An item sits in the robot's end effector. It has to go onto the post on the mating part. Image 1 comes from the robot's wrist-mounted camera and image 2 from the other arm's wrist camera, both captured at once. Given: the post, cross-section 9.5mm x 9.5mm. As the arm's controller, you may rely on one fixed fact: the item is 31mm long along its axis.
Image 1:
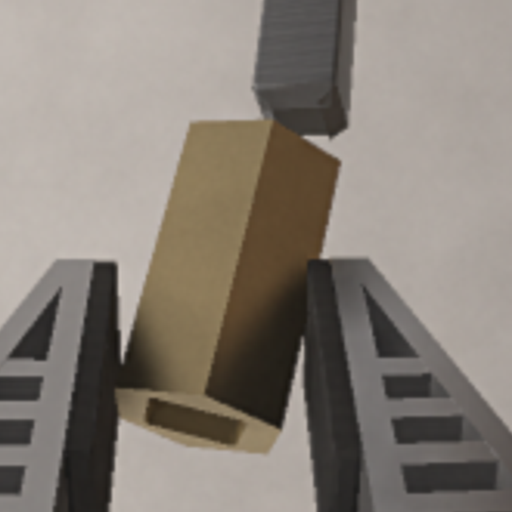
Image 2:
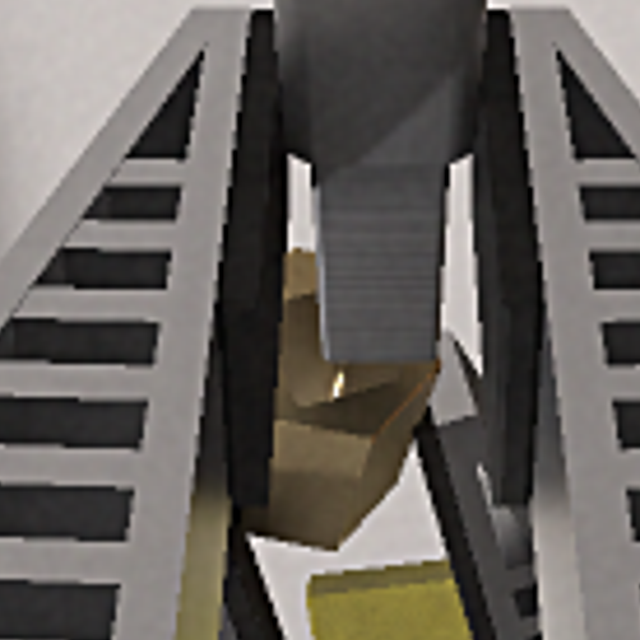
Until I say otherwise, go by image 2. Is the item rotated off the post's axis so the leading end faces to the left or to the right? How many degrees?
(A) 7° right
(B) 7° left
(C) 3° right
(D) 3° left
A

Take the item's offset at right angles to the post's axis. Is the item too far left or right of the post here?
left

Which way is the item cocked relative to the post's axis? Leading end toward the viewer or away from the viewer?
toward

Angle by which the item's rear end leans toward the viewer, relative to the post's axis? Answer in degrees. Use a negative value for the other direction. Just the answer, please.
-2

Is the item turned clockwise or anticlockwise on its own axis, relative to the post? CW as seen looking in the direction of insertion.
clockwise

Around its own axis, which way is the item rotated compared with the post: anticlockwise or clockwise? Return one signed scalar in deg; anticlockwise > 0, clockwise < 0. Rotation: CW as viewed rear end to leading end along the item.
-21

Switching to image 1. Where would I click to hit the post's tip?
(299, 122)

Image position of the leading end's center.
(260, 159)

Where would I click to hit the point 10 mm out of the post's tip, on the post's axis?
(291, 199)

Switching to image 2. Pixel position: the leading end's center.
(332, 341)

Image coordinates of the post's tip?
(380, 320)

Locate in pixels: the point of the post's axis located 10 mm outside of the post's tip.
(380, 369)

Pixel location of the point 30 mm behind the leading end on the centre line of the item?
(302, 462)

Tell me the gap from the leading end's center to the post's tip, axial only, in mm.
4.7 mm

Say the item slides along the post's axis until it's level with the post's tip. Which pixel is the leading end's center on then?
(331, 318)

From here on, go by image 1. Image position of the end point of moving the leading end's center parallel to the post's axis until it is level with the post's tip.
(264, 124)
